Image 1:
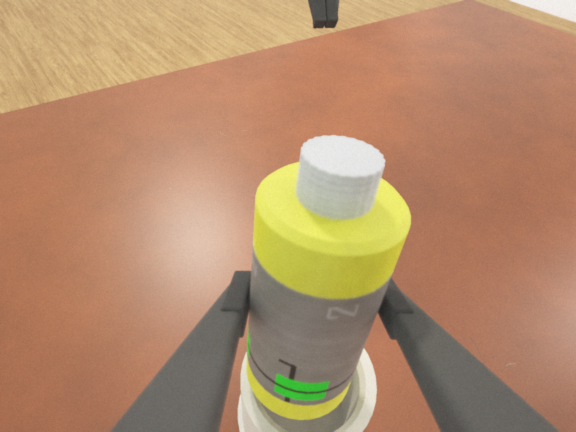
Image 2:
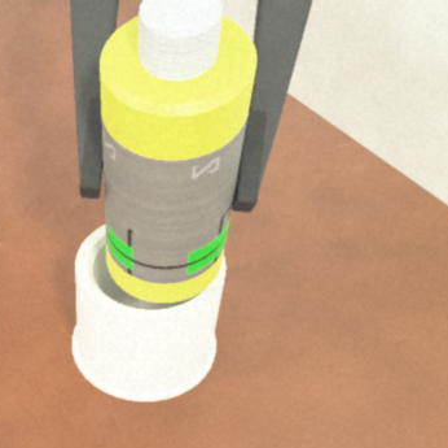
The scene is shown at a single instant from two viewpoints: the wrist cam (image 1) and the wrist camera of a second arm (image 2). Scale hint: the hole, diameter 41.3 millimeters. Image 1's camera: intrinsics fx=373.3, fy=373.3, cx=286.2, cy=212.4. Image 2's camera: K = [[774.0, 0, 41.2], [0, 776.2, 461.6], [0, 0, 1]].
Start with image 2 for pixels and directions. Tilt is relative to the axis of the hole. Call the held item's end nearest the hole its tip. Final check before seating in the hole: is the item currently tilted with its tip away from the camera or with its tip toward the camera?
It is tilted with its tip 9° away from the camera.
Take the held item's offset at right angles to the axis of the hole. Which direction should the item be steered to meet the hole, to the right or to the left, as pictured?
It should be steered to the left.
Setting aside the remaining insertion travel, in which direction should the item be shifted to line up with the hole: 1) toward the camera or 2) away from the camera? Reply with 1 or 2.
2
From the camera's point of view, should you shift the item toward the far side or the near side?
The far side
